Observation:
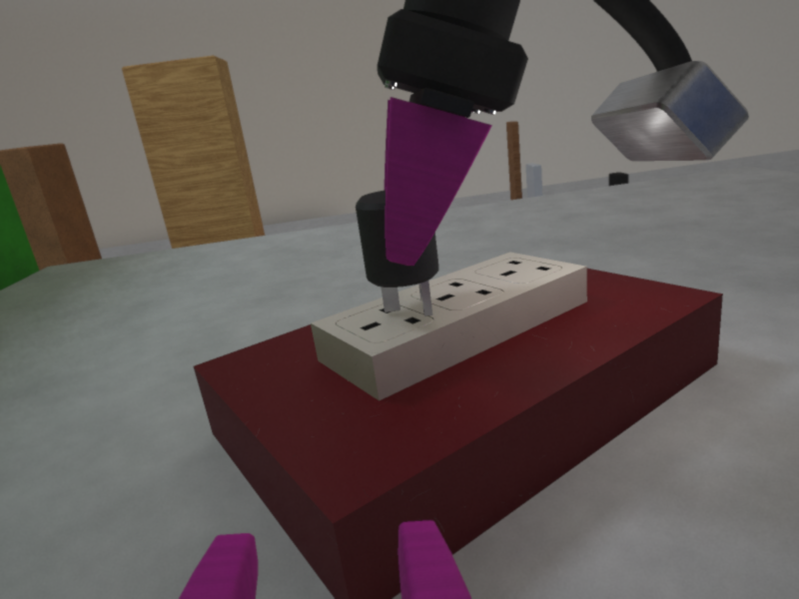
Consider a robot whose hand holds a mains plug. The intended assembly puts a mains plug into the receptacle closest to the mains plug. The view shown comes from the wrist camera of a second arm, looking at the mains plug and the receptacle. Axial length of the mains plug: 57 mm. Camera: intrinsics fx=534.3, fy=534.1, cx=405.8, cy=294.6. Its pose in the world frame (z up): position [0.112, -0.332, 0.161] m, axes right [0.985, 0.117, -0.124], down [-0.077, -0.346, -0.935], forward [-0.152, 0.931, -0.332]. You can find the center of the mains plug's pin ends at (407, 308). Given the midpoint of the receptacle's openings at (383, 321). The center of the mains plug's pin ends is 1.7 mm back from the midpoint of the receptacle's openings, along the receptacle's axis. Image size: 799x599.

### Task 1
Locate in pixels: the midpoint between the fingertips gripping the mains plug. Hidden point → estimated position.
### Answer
(397, 248)
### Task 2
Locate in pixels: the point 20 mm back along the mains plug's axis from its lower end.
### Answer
(402, 270)
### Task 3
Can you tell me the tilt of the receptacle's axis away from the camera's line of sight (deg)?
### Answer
68 degrees
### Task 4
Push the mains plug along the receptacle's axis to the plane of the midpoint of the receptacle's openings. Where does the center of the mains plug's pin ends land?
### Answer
(407, 311)
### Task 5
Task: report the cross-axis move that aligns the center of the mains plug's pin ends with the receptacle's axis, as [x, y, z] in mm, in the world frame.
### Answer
[-10.8, -10.2, 0.0]
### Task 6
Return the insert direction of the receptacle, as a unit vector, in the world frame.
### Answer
[0.00, 0.00, -1.00]
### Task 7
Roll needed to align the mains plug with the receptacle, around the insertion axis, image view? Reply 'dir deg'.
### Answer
ccw 33
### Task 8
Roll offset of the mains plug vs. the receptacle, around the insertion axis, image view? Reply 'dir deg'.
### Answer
cw 33
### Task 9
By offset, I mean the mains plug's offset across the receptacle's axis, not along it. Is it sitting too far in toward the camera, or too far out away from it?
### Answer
Too far out away from it
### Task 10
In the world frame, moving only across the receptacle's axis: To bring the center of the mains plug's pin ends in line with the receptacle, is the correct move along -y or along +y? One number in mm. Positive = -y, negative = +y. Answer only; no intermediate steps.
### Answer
10
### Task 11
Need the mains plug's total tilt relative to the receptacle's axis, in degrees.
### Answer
0 degrees
